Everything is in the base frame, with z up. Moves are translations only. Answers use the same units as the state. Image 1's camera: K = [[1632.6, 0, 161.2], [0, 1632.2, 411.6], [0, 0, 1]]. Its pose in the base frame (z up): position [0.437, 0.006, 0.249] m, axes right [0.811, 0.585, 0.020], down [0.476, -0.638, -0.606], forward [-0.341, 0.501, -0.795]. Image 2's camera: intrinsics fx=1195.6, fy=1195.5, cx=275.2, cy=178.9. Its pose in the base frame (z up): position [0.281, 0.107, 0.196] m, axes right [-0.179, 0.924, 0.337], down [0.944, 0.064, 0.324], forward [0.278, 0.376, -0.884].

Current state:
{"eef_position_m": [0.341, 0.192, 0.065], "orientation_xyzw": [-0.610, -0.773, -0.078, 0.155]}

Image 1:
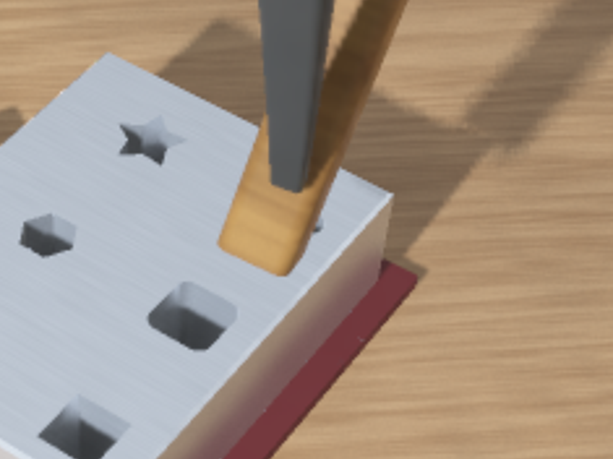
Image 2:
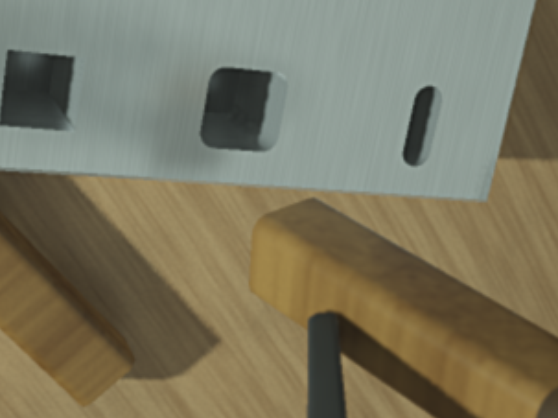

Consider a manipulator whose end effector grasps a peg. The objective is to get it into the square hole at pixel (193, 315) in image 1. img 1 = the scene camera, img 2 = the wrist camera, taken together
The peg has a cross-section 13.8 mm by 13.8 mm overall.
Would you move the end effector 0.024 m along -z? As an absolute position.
[0.341, 0.192, 0.041]

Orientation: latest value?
[-0.610, -0.773, -0.078, 0.155]
